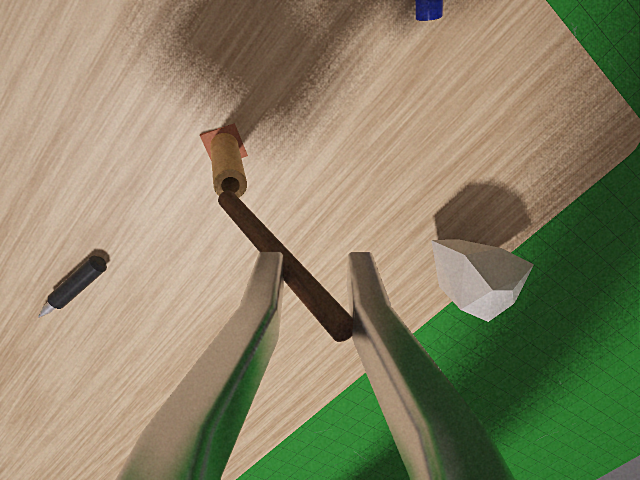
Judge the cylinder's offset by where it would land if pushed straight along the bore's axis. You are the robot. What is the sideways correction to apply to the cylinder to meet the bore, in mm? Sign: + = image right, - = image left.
+2.1 mm
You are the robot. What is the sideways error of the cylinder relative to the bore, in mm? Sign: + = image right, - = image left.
-2.1 mm
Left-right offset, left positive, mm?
2.1 mm
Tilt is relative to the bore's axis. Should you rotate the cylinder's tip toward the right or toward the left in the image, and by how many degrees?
Toward the right, 17°
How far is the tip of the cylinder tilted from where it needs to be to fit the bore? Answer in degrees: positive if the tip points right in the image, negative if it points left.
-17°
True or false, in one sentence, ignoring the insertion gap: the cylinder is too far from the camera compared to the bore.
False, it is not too far from the camera.
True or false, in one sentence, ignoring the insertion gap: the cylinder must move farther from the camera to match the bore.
True, it must move farther from the camera.
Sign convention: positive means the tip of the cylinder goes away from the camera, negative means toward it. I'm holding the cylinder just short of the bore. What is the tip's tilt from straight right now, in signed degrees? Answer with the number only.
-2
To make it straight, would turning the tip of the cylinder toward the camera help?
No
